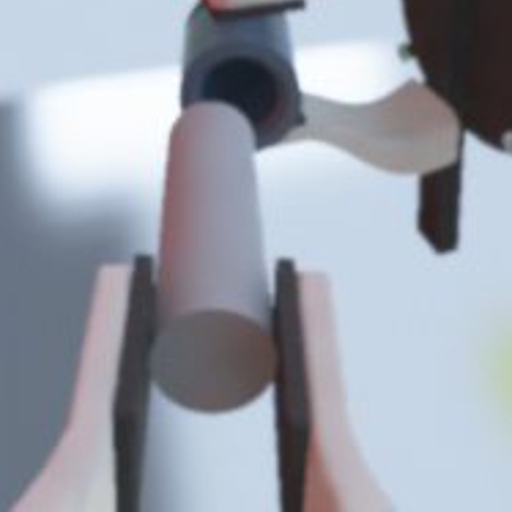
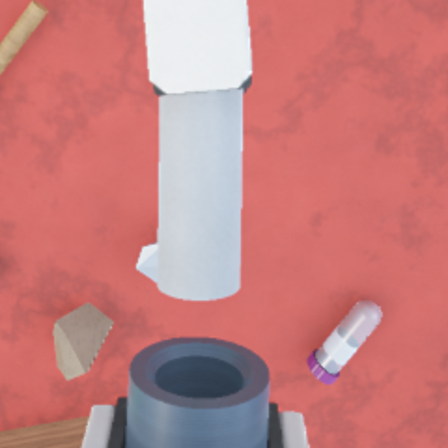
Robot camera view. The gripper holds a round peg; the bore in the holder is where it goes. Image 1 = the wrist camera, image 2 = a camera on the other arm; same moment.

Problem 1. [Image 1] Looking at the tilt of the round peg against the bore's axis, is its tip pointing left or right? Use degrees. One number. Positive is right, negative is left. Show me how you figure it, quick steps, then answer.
Tip at [209, 140]
30 mm back along its center line: [212, 300]
If it were straight, that would be at [206, 294]
The difference has a component of 6.3 px right
At about 8.75 px/mm, that's 6.3 / 8.75 = 0.7 mm
Its tail end leans asin(0.7 / 30) = 1° that way, so its tip points left
So: -1
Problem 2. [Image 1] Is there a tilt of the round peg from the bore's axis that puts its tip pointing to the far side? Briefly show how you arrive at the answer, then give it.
If it were straight, the round peg would be seen about 33° from end-on
It's seen about 34° from end-on
Its tail end leans 34 - 33 = 1° to the far side, so its tip points to the near side
So: no
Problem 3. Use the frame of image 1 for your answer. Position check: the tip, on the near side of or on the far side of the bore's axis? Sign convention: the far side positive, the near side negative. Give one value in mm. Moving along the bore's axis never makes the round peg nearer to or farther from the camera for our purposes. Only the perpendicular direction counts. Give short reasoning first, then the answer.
Image 1: tip at [209, 140], bore at [239, 98]
Image 2: tip at [198, 284], bore at [199, 367]
Let g be the gap along the axis, d the offset away from image 1's camera, and s the offset to the right in image 1
s ≈ -4.9 mm
In image 1 it looks 6.0 mm out along the axis: 0.5 g + 0.87 d + 0.03 s = 6.0
In image 2 it looks 12.0 mm out along the axis: 0.89 g - 0.45 s = 12.0
Solving: g = 11.0 mm, d = 0.7 mm
So: 0.7
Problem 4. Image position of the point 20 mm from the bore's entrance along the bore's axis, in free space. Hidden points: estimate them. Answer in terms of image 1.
[243, 172]
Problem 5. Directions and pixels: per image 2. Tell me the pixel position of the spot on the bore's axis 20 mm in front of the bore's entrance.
[205, 235]
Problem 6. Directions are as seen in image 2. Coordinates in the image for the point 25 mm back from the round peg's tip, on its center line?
[201, 130]
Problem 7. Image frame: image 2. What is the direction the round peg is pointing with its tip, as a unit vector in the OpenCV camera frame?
[-0.02, 1.00, 0.01]
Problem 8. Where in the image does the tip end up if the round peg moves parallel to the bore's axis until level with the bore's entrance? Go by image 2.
[195, 352]
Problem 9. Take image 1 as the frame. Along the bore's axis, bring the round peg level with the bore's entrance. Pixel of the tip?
[210, 103]
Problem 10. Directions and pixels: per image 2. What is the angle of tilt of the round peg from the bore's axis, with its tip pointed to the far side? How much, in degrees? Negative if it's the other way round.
1
